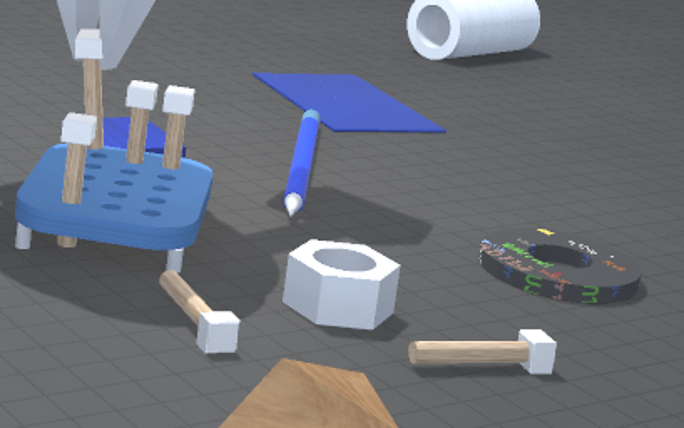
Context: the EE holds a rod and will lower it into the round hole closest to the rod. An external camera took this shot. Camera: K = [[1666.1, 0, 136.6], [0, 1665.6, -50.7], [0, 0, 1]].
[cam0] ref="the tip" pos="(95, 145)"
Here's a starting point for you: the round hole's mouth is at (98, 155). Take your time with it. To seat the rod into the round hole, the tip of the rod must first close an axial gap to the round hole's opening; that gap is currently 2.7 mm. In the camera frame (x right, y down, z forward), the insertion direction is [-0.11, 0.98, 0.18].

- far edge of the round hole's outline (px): (98, 152)
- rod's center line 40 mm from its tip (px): (91, 48)
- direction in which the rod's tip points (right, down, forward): [0.03, 0.95, 0.32]
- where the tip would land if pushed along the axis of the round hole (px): (94, 152)
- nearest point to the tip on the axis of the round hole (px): (99, 148)
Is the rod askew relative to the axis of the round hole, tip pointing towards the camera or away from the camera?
away
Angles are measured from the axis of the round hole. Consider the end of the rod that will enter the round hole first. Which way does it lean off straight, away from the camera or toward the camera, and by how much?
Away from the camera, 9°
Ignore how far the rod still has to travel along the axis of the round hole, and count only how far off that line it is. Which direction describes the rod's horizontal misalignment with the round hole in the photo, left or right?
Left
